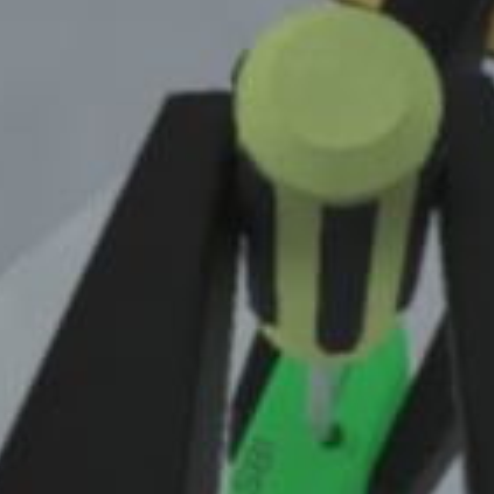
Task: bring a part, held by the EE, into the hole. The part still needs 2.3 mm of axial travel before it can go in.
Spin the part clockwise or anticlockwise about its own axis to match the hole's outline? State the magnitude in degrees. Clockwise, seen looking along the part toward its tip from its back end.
Can't tell exactly from this view: probably between 52° clockwise and 18° clockwise. A closer look or another angle would help.
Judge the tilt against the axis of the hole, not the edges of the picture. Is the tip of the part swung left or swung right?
It's swung left.
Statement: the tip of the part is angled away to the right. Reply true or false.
false
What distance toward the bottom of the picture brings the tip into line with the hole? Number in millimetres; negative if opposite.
+0.1
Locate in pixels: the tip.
[318, 431]
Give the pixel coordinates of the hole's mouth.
[331, 435]
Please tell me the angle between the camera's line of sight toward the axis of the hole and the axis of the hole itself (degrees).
15°
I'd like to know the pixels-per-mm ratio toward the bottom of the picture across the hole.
7.1
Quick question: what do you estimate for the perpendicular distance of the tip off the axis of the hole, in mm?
1.7 mm
